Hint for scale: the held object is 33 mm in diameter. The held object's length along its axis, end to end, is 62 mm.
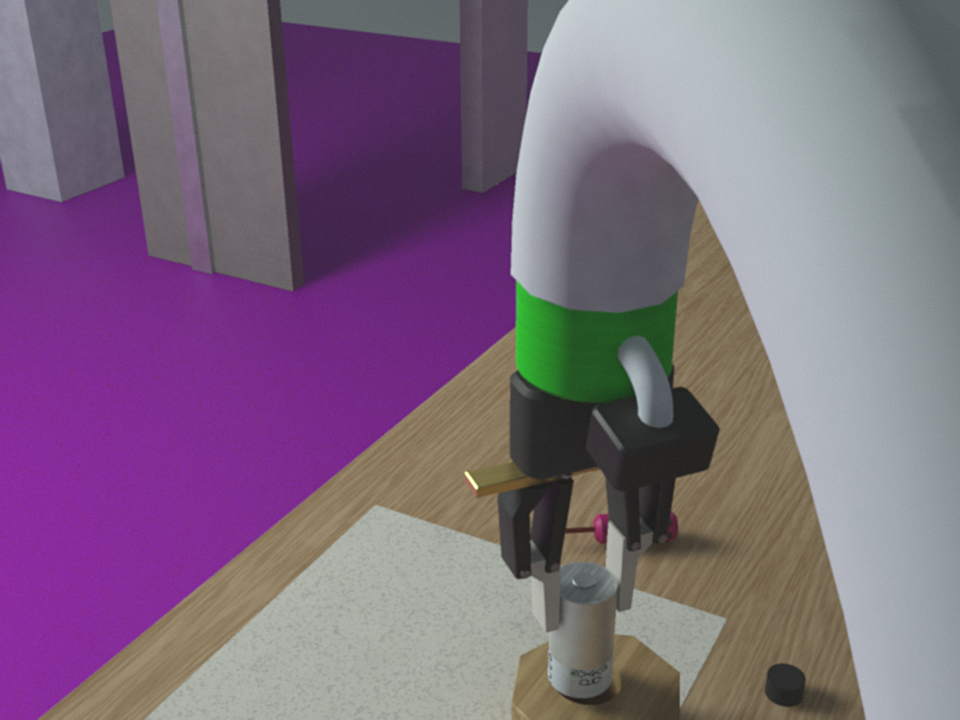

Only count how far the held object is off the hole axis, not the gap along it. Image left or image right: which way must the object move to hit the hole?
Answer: Image right

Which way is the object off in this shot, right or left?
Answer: It's off to the left.

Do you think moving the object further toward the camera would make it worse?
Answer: Yes

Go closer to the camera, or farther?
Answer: Farther.
